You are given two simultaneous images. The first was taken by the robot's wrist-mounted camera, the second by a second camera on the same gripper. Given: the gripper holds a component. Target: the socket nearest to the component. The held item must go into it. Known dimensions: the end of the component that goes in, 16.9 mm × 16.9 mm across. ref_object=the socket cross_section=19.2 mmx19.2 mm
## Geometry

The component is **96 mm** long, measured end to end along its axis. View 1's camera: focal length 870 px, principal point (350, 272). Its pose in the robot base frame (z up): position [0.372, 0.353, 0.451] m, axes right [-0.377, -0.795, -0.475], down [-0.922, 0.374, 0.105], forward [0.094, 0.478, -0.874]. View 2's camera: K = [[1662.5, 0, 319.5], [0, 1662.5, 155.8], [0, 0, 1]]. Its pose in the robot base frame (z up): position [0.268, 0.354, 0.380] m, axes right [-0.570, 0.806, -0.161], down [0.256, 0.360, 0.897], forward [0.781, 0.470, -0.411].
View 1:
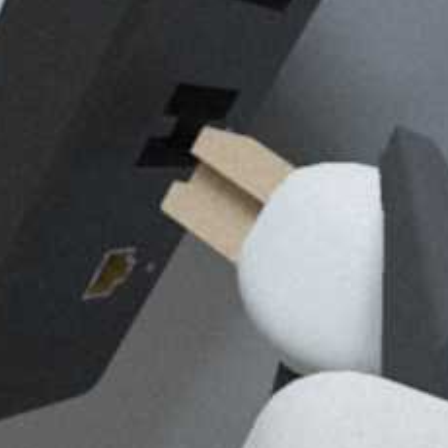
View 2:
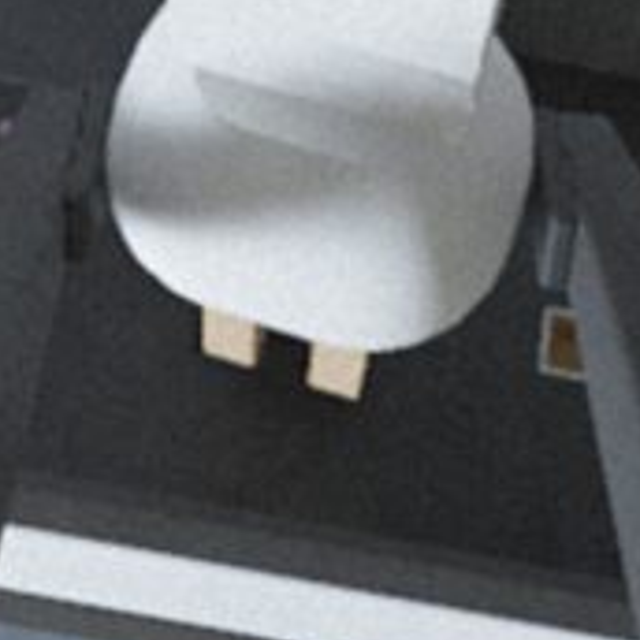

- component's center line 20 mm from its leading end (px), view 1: (288, 229)

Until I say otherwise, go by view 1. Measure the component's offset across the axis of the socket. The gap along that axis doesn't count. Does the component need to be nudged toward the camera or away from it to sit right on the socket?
Away from it

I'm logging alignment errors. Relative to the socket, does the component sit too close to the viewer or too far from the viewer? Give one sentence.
It sits too close to the viewer.
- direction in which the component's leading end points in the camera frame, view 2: [-0.05, 0.48, 0.87]

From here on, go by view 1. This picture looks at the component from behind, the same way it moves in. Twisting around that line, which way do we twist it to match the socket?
Counterclockwise.

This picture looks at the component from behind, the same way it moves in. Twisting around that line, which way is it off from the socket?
Clockwise.
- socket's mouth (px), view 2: (291, 288)
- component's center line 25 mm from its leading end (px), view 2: (315, 204)
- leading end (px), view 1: (205, 170)
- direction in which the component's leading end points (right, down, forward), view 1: [-0.79, -0.56, 0.27]
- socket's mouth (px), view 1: (188, 129)
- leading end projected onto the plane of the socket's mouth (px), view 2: (292, 340)

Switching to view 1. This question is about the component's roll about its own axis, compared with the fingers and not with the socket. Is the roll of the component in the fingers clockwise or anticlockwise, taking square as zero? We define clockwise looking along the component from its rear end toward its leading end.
clockwise
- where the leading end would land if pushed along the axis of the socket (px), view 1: (164, 133)
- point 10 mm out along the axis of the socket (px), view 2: (300, 259)
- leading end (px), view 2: (303, 308)
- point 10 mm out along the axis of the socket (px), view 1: (222, 159)

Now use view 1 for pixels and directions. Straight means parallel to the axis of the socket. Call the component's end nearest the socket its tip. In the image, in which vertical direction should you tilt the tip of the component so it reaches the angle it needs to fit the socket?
Up

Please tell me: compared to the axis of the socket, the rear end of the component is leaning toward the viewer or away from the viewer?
away

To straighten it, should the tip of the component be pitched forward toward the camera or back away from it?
The tip should be pitched back away from the camera.
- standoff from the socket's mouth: 11.7 mm

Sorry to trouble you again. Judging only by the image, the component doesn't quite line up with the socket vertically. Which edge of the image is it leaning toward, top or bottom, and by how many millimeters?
Bottom, 3.6 mm

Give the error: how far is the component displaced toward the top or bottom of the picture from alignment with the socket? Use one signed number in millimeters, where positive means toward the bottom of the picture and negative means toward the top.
+3.6 mm

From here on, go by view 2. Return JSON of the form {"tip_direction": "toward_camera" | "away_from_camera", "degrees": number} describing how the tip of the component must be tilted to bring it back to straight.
{"tip_direction": "away_from_camera", "degrees": 4}
